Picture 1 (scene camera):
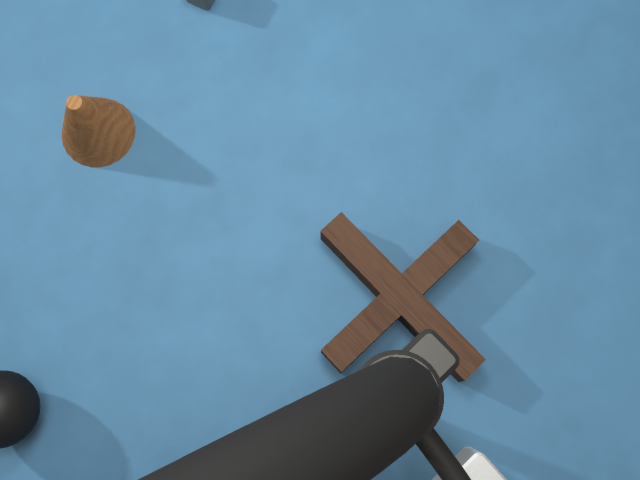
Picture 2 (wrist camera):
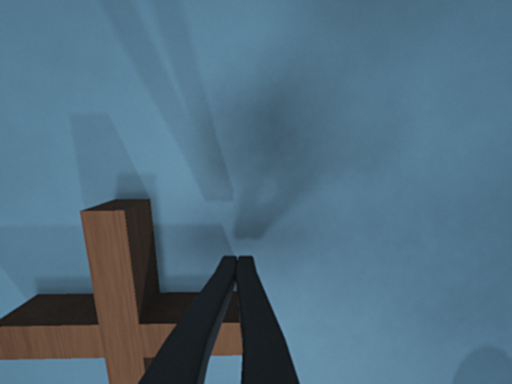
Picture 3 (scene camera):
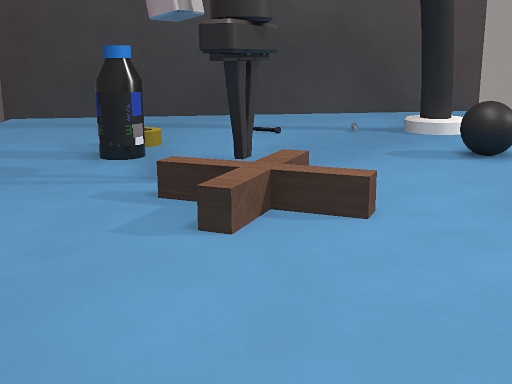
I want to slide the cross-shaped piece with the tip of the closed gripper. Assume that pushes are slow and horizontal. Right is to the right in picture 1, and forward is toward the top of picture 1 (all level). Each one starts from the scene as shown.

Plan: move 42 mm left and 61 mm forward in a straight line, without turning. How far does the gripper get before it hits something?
About 31 mm

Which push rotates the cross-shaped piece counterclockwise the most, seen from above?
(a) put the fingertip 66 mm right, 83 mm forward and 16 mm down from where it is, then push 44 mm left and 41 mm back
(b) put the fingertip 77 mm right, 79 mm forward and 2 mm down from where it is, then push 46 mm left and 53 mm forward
(b)

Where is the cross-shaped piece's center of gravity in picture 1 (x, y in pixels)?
(399, 296)

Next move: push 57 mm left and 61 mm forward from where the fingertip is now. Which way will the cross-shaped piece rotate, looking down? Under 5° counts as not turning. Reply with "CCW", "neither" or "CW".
CW

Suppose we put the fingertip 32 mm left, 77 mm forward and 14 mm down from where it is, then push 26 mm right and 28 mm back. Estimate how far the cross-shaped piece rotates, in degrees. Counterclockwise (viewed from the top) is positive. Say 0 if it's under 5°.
15

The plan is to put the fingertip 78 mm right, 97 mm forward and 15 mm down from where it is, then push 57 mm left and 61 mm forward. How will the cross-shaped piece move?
It slides, and turns counterclockwise by about 40° (seen from above).

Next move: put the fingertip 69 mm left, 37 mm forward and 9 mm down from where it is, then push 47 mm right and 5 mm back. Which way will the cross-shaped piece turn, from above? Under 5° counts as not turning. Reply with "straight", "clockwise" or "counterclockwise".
counterclockwise

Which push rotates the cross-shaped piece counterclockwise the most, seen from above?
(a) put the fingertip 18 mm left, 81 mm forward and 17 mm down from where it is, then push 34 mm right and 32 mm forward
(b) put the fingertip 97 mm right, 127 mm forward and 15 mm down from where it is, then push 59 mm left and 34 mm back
(b)

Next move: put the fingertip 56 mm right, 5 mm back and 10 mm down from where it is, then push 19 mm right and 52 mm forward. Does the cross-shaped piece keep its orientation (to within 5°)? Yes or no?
No
